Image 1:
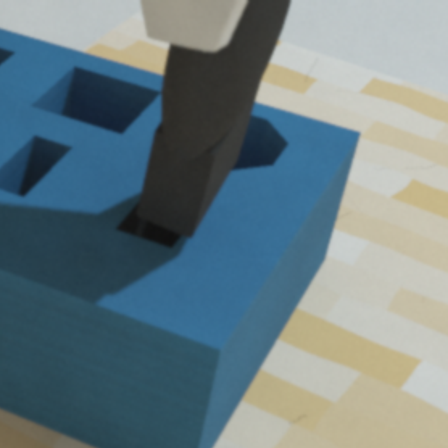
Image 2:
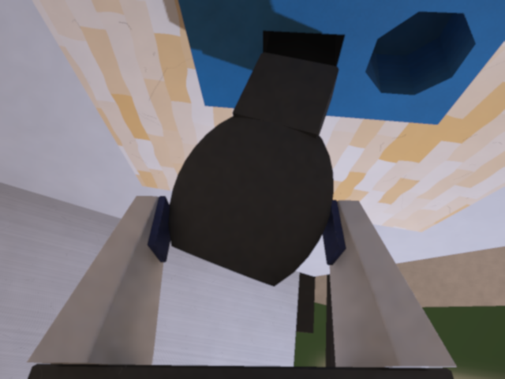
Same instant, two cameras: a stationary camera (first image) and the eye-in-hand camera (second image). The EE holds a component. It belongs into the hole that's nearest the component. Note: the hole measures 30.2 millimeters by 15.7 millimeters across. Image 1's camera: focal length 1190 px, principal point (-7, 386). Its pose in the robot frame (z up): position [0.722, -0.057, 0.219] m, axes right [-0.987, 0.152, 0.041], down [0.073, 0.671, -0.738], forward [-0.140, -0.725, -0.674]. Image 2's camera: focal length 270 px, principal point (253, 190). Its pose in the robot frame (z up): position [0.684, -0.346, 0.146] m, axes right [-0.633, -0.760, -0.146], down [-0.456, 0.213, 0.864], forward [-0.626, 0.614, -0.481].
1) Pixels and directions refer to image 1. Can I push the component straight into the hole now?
No. Tilt the component's tail end 3° left and 14° farther from the camera, pivoting on its leading end. Shift the component 4 mm left and 1 mm farther from the camera. Then guide it straight in.
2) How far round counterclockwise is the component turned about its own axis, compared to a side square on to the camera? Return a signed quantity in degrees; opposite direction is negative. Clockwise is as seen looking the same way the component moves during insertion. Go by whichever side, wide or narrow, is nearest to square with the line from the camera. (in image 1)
-12
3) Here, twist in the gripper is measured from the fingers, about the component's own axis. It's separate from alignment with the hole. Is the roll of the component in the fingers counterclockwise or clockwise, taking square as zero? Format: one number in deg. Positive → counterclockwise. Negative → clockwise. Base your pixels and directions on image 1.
7
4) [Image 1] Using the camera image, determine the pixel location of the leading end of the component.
(186, 190)
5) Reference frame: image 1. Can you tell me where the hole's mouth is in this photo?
(166, 210)
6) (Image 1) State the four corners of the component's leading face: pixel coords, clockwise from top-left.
(182, 145), (233, 166), (190, 238), (138, 216)
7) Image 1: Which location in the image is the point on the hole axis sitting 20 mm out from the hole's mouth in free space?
(177, 142)
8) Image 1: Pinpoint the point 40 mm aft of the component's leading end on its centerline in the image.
(218, 70)
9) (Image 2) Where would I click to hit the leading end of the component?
(298, 74)
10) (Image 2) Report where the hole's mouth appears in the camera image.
(300, 52)
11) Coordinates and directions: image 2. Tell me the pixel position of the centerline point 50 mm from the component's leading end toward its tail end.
(253, 184)
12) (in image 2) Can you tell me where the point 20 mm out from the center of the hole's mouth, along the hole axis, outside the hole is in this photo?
(297, 86)
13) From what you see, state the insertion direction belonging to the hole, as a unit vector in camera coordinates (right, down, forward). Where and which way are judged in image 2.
[0.15, -0.86, 0.48]
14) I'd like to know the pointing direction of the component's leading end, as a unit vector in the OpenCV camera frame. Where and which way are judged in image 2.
[0.35, -0.87, 0.33]
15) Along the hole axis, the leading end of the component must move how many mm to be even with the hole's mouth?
7 mm
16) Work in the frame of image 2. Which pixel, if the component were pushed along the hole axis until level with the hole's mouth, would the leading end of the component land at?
(299, 62)
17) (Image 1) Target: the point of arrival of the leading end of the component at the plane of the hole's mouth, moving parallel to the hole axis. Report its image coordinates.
(182, 215)
